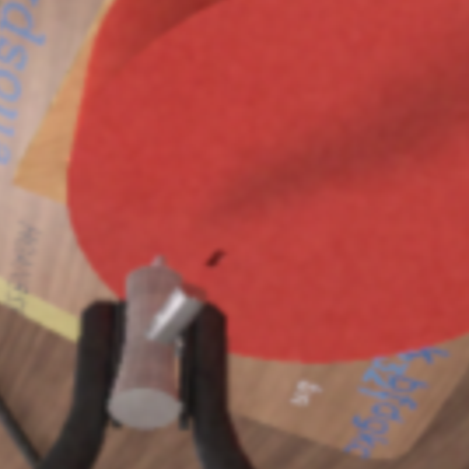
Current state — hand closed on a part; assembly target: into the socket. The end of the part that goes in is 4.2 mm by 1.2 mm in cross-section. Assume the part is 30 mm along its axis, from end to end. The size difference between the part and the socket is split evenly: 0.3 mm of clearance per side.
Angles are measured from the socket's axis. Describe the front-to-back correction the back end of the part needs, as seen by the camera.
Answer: Leaning away from the camera
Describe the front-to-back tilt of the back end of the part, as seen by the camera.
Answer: Leaning toward the camera
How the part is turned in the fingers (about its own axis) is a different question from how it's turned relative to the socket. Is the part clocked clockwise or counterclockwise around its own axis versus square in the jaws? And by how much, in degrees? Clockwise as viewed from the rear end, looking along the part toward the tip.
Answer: Hard to tell from this view: somewhere between 35° clockwise and 18° counterclockwise. A closer look or another angle would help.
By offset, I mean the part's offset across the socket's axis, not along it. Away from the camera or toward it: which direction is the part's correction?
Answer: Away from the camera.
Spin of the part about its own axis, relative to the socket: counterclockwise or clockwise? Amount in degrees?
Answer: Hard to tell from this view: probably between 23° clockwise and 30° counterclockwise. I'd look again from closer, or from another side.
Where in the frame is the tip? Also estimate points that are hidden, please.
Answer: (157, 263)
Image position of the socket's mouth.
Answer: (215, 258)
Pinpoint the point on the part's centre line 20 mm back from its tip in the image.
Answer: (149, 354)
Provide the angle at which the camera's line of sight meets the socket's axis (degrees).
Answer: 51
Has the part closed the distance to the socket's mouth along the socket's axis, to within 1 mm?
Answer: no
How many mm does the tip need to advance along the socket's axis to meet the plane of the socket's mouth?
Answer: 5.2 mm
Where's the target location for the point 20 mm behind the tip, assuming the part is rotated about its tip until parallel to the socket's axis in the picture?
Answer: (151, 366)
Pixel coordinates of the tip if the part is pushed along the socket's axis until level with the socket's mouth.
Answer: (158, 239)
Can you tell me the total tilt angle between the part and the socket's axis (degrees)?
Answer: 8
